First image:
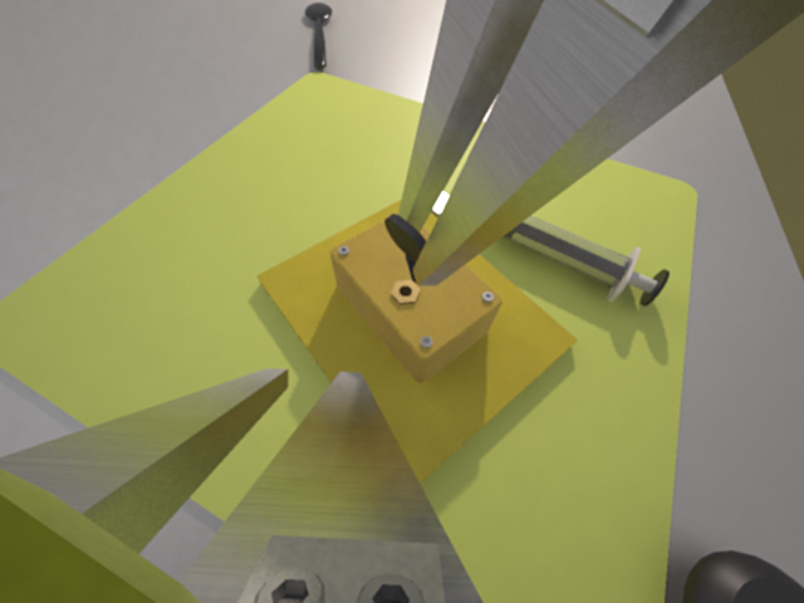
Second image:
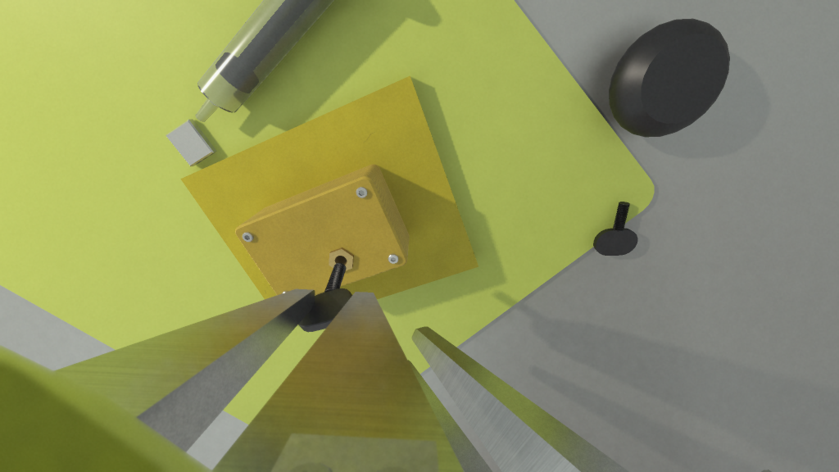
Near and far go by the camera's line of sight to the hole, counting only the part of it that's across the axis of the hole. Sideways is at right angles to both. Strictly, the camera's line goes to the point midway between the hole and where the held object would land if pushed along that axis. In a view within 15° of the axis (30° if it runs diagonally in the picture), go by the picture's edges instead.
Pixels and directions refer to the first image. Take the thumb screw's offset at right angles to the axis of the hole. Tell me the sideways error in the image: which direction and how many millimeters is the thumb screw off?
Right, 4.3 mm

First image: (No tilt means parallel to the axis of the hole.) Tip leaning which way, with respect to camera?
Away from the camera.

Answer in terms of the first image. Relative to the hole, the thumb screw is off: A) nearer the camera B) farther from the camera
A

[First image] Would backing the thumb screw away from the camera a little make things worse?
No

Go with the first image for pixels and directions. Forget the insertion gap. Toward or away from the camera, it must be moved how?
Away from the camera

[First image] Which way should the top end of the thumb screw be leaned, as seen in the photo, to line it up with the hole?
Right

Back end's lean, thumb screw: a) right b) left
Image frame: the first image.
b
